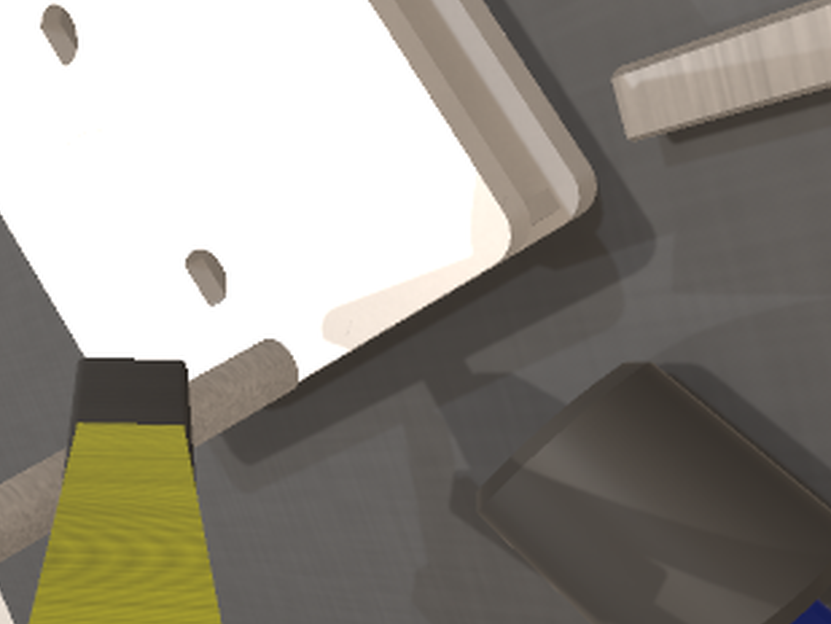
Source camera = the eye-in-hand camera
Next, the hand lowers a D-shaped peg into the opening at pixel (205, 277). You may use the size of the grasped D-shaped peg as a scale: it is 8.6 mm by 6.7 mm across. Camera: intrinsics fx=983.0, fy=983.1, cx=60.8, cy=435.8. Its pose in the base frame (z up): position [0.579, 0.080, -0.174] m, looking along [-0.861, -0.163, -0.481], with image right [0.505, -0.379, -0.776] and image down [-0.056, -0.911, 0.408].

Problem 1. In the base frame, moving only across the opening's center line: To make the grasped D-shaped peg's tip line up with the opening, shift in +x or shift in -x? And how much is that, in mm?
-x, 17.0 mm

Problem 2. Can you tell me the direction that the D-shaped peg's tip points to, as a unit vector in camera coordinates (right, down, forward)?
[0.81, -0.44, 0.40]

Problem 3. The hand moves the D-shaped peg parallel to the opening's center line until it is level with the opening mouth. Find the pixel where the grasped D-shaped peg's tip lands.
[311, 346]

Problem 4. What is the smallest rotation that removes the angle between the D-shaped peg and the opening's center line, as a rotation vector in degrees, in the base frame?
[-2, 5, 0]

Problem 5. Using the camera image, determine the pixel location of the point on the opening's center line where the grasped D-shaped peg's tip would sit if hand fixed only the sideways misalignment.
[171, 293]

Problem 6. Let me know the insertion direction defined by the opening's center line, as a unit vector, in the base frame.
[0.00, 0.00, -1.00]

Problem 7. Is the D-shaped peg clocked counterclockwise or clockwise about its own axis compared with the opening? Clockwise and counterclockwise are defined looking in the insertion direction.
counterclockwise

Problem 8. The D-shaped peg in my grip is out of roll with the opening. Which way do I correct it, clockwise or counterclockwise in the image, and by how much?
Clockwise, by 43°.

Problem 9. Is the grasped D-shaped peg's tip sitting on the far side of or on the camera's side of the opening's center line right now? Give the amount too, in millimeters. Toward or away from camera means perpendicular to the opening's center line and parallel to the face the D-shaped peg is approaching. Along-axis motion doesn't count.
camera's side, 14.5 mm

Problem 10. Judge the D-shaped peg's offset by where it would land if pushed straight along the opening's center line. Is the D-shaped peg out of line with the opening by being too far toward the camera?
Yes

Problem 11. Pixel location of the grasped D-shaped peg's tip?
[277, 365]

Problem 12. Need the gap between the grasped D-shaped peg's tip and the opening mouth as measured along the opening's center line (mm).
7.6 mm

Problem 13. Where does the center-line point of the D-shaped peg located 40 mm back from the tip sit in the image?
[56, 490]

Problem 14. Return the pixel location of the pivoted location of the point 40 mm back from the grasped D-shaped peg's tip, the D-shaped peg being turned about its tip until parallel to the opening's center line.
[66, 482]

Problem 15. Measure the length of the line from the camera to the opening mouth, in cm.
16.4 cm

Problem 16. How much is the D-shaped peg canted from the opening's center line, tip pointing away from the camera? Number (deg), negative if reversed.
-5

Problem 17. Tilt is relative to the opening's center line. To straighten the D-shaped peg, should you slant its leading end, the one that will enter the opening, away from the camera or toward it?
away

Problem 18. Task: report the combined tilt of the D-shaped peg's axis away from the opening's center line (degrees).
5 degrees
